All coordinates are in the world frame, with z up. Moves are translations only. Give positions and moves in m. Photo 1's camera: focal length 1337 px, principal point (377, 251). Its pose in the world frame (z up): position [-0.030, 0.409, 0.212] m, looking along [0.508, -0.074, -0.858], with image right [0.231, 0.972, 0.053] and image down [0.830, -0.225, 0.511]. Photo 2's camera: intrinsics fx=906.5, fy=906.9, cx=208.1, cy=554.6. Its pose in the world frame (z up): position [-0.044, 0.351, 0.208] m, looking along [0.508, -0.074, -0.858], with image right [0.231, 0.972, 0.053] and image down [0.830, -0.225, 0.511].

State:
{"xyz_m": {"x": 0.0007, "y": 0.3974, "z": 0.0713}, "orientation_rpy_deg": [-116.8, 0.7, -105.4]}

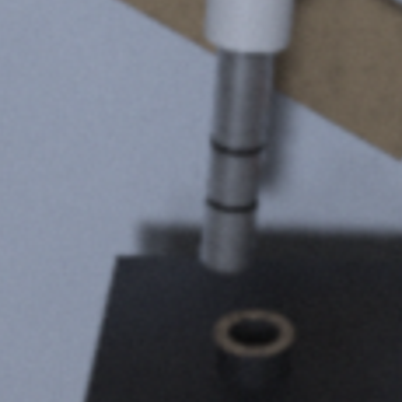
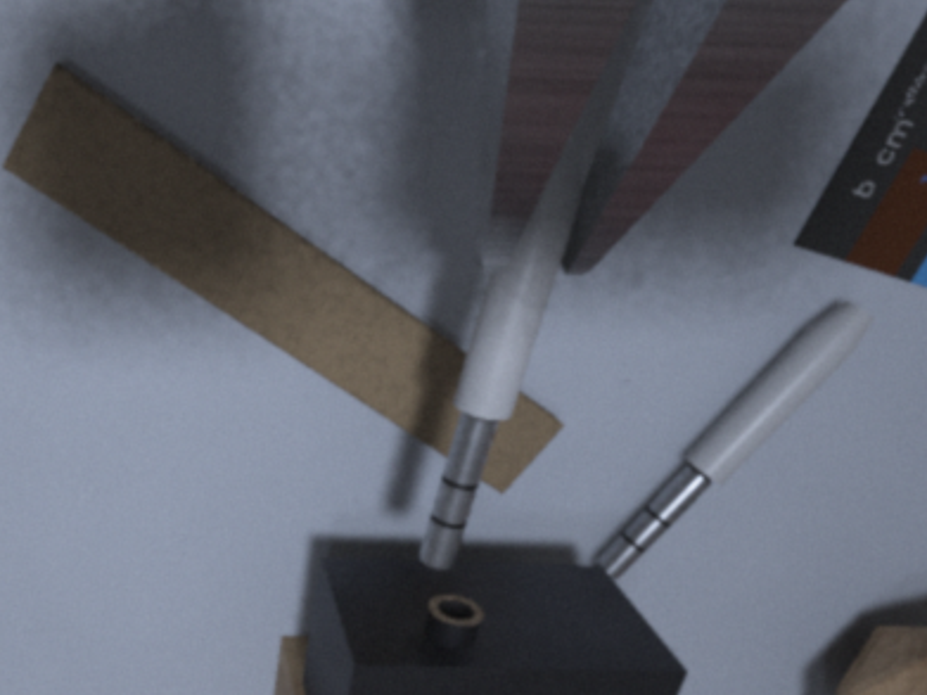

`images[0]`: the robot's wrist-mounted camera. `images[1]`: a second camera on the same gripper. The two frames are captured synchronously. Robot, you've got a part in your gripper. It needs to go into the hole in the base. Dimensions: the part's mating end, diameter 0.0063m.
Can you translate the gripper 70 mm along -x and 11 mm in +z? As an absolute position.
{"x": -0.0693, "y": 0.3974, "z": 0.0823}
